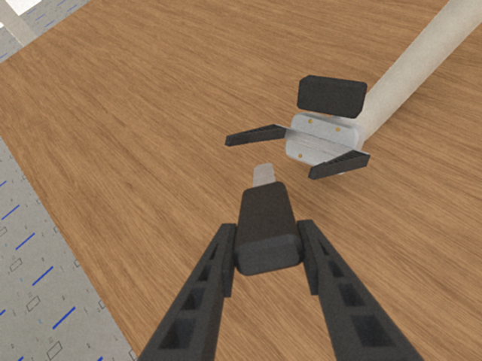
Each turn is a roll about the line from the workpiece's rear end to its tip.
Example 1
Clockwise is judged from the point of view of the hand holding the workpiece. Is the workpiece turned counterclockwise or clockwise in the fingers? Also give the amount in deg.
12 degrees counterclockwise

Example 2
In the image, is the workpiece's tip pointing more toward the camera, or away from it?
Away

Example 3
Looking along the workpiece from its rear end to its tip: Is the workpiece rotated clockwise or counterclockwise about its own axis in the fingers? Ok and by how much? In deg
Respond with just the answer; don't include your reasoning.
12 degrees counterclockwise

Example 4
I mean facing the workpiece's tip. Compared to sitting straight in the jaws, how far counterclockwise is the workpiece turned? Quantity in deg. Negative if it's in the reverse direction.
-12
